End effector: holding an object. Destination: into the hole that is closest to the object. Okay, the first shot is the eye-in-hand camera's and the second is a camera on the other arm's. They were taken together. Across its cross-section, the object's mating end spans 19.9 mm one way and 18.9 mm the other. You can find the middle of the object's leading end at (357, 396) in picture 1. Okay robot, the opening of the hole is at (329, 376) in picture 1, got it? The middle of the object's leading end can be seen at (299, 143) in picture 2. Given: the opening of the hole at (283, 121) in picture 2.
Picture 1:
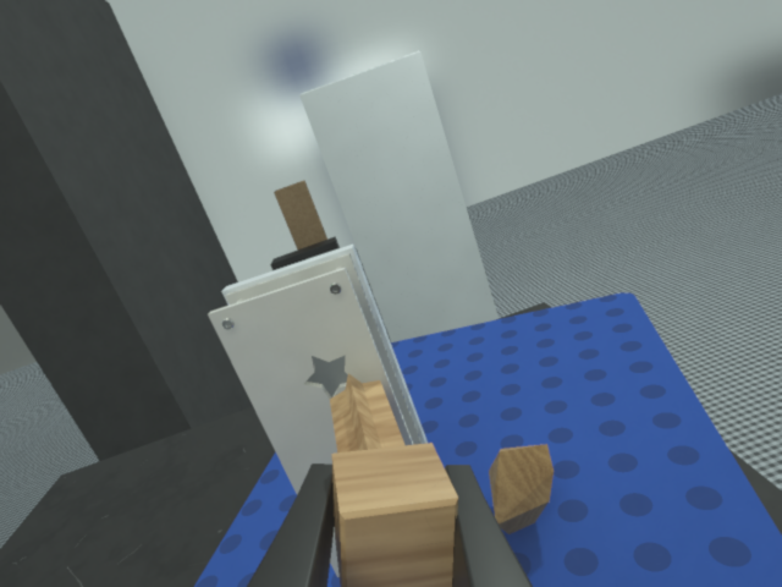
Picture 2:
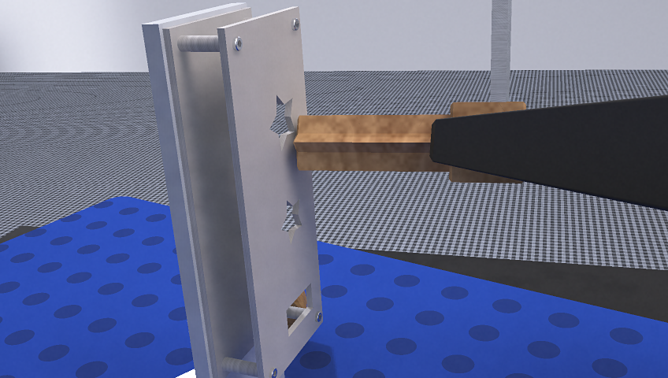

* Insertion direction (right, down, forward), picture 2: [-0.92, -0.08, 0.38]
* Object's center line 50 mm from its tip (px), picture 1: (379, 478)
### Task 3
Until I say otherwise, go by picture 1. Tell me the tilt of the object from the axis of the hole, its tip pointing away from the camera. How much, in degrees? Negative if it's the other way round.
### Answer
5.4
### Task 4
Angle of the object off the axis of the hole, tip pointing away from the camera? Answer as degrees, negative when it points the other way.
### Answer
5.4
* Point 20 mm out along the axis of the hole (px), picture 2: (335, 123)
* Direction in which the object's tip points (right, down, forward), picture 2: [-0.98, -0.02, 0.20]
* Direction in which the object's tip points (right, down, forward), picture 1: [-0.19, -0.27, 0.95]
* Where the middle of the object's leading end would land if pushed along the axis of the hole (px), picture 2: (294, 142)
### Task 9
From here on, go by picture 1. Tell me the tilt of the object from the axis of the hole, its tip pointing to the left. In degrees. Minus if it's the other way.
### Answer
10.0
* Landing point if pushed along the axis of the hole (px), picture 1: (357, 393)
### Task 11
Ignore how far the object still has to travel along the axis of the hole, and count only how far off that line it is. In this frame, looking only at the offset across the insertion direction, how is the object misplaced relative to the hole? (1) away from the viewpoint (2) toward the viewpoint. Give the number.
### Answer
1
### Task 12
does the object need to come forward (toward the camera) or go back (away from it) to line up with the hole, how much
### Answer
forward, 5.3 mm
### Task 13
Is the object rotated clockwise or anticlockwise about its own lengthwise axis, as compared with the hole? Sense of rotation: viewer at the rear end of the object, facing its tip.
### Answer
Clockwise
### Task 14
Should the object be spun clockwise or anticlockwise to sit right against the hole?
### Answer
anticlockwise
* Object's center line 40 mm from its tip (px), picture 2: (408, 143)
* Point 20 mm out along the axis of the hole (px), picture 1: (322, 405)
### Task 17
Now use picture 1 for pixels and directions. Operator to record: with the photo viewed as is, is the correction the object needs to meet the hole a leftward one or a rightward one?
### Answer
Leftward
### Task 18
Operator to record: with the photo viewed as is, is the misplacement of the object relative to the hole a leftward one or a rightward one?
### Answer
Rightward
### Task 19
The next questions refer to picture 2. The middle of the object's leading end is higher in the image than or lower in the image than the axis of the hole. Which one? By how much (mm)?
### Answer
Lower, 7.6 mm
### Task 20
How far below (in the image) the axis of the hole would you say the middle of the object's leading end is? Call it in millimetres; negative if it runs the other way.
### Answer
7.6
